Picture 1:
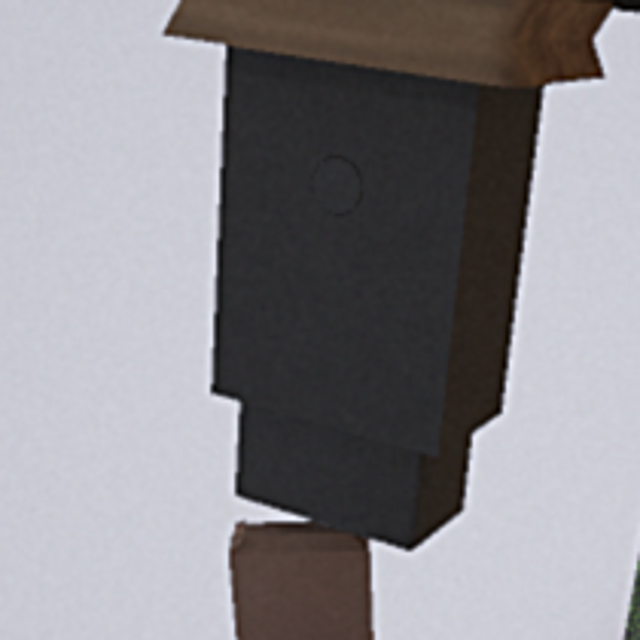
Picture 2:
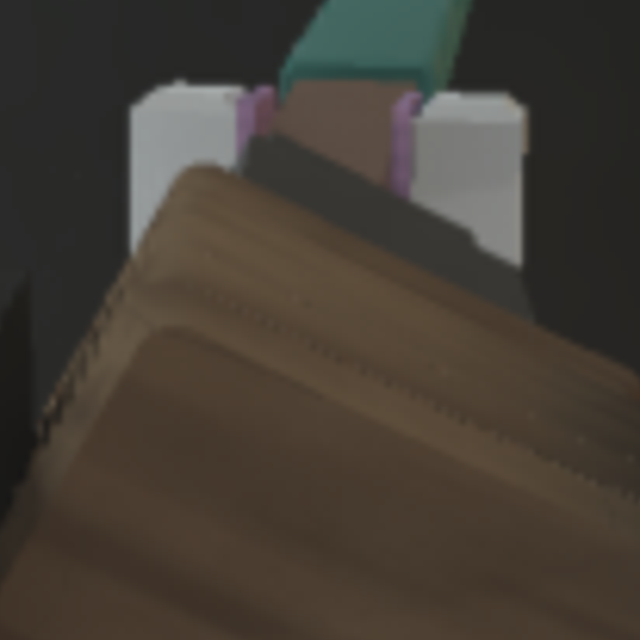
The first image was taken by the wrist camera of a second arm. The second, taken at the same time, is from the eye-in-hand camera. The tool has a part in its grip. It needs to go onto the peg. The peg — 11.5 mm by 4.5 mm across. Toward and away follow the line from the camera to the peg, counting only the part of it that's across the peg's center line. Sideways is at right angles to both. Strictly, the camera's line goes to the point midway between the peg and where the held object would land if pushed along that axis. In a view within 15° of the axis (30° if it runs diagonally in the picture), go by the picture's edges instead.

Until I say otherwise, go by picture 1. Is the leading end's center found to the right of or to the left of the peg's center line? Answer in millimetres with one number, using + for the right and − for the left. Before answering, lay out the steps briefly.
Leading end at (349, 504), peg at (299, 527)
Gap along the axis ≈ 1.2 mm
Pushed straight on, it lands at (350, 517)
Its miss has a component of 51.2 px to the right
Scale that way ≈ 12.07 px/mm
Offset = 51.2 / 12.07 = 4.2 mm
So: 4.2
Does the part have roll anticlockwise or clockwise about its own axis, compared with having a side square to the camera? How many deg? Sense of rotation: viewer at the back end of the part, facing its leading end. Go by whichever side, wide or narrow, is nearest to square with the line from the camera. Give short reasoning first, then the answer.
Across its leading end, its midline runs from (264, 478) to (440, 532)
Square to the camera, that would run from (247, 496) to (450, 512)
So it's rolled about 28° clockwise
So: Clockwise, 28°
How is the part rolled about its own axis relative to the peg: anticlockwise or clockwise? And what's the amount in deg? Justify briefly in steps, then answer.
Across its leading end, its midline runs from (264, 478) to (440, 532)
Matched to the peg, that would run from (247, 496) to (450, 512)
So it's rolled about 28° clockwise
So: Clockwise, 28°
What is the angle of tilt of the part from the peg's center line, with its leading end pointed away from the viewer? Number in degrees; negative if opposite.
-2
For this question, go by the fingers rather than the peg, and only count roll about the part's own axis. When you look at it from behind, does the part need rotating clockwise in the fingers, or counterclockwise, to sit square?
counterclockwise
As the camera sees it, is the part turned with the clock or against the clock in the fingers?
with
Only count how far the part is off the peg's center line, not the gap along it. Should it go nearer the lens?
Yes
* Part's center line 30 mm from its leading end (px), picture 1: (381, 140)
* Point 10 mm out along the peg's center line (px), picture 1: (292, 415)
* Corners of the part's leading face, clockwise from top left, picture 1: (230, 497), (295, 461), (466, 511), (412, 554)
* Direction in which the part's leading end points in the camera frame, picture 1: [-0.10, 0.93, 0.35]
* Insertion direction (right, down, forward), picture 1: [0.02, 0.92, 0.40]
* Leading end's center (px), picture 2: (342, 239)
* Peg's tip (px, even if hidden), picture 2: (288, 249)
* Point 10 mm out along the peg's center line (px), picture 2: (266, 295)
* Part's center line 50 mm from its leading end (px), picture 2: (341, 522)
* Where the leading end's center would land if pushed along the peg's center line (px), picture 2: (344, 233)
